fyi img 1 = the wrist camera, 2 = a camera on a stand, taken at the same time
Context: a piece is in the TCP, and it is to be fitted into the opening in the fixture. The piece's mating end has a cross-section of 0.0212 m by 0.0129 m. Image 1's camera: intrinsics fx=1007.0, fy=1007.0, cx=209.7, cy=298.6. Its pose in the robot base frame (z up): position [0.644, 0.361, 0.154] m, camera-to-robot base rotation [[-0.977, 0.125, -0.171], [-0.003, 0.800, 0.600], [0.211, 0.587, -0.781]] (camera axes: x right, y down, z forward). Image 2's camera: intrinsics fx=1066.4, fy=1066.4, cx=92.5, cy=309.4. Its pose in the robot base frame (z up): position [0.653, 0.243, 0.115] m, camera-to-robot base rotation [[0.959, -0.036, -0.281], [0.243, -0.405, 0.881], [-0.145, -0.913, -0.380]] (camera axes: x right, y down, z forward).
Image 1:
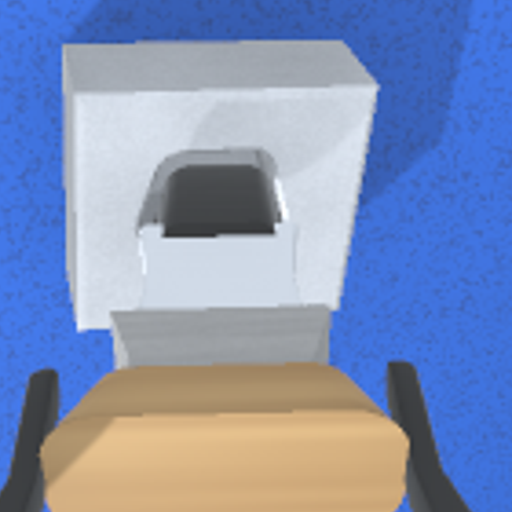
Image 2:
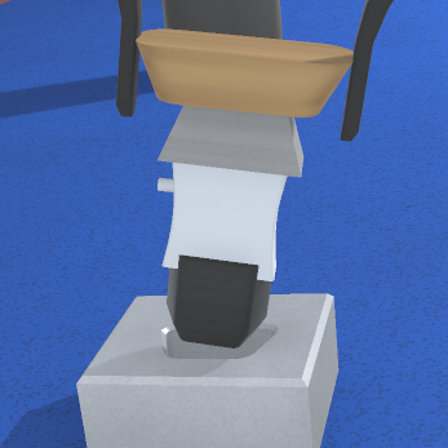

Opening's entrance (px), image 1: [214, 197]
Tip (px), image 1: [217, 194]
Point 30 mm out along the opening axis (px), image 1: [261, 309]
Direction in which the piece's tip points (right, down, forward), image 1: [-0.01, -0.60, 0.80]
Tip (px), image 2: [211, 333]
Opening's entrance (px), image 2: [214, 340]
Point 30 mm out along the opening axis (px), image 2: [198, 204]
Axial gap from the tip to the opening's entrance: 2.5 mm
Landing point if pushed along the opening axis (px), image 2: [213, 345]
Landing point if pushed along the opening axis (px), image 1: [214, 185]
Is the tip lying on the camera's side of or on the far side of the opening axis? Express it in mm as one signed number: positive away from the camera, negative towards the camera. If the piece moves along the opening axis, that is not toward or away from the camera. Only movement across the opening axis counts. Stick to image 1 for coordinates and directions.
-2.0
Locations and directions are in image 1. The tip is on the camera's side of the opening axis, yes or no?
Yes
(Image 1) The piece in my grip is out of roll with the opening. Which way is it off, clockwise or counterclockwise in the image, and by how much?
Counterclockwise, by 6°.
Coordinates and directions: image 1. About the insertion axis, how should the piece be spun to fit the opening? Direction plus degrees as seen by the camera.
CW 6°
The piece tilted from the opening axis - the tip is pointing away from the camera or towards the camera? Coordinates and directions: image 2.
Away
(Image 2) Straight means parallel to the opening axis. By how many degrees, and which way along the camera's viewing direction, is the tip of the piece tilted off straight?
2° away from the camera
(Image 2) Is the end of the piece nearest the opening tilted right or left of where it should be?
left
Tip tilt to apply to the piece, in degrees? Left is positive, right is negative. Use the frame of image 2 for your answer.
-12°
